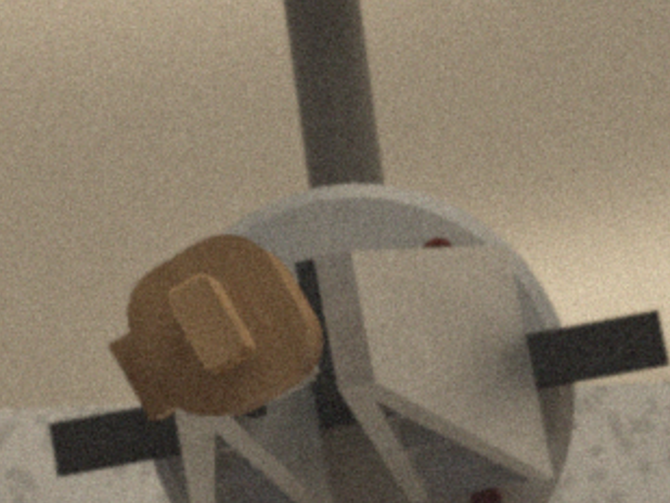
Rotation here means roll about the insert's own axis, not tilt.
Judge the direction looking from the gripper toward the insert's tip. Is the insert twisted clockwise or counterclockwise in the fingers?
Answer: Clockwise
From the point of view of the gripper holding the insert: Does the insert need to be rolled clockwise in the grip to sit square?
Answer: No
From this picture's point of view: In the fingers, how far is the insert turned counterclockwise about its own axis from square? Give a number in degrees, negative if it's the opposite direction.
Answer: +19
